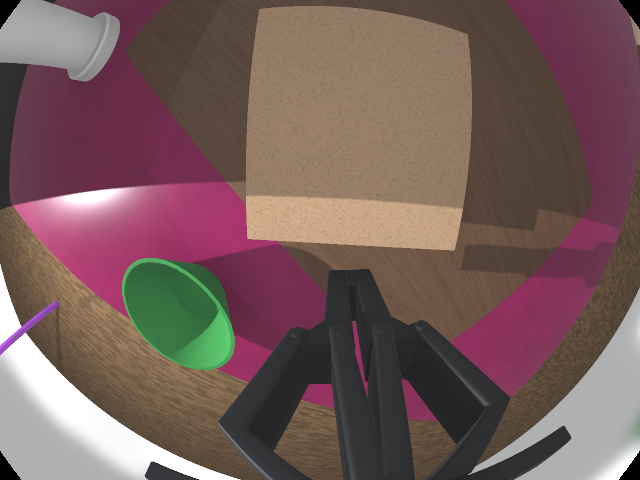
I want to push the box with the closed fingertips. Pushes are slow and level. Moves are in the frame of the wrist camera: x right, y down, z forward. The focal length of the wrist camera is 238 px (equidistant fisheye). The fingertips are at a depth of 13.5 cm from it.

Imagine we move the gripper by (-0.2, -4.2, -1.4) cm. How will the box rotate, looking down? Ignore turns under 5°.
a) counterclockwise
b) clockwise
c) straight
c

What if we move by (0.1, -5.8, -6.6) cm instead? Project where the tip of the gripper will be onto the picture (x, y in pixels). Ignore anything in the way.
(376, 143)

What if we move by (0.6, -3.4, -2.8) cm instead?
(370, 225)

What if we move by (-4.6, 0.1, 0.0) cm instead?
(269, 289)

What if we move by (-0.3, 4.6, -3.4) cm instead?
(348, 389)

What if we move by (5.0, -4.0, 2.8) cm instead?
(412, 223)

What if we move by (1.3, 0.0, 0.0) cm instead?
(371, 287)

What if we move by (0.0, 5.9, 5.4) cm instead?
(339, 342)
